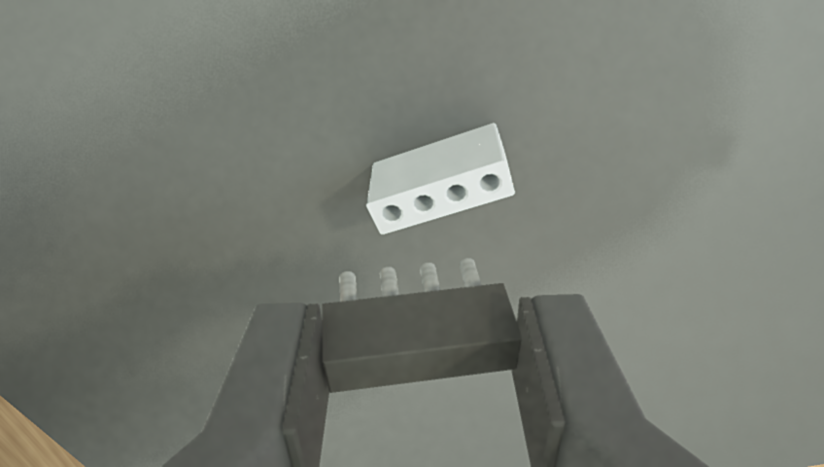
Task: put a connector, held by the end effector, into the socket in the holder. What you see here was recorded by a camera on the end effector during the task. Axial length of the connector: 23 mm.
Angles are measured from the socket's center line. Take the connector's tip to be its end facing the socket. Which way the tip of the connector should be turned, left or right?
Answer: It should be turned to the right.
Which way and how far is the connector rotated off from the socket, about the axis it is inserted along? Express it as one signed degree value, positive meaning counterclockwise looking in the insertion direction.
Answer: -19°
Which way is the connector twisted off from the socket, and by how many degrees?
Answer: Clockwise, 19°
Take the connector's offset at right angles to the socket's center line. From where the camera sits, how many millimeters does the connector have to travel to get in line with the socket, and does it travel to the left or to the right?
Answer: 7 mm, to the right
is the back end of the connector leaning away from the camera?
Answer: yes
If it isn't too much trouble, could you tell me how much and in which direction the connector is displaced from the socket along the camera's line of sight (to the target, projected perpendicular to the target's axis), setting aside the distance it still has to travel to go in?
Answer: 2 mm away from the camera
